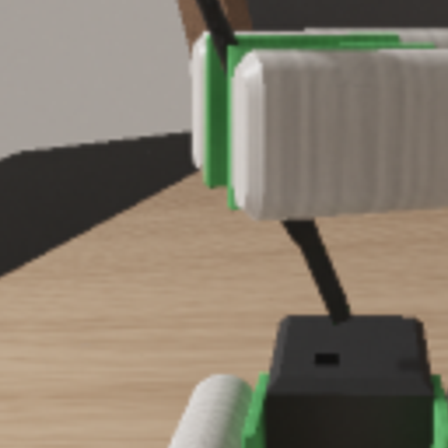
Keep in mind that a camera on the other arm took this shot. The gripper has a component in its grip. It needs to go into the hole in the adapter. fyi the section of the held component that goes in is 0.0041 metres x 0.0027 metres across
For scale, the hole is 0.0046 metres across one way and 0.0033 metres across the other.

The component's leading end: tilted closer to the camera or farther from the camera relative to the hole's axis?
Farther
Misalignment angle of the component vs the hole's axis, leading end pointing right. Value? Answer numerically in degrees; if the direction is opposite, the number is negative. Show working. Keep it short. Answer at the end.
Leading end at (341, 314)
30 mm back along its center line: (256, 115)
If it were straight, that would be at (345, 82)
The difference has a component of 86.8 px left
At about 8.36 px/mm, that's 86.8 / 8.36 = 10.4 mm
Its tail end leans asin(10.4 / 30) = 20° that way, so its leading end points right
=> 20
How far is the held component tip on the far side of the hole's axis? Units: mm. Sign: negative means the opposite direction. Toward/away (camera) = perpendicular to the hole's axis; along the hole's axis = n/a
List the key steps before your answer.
Leading end at (341, 314), hole at (327, 359)
Gap along the axis ≈ 6.2 mm
Pushed straight in, it lands at (340, 359)
Its miss has a component of 0.4 px closer to the camera
Scale that way ≈ 2.83 px/mm
Offset = 0.4 / 2.83 = 0.1 mm
=> -0.1
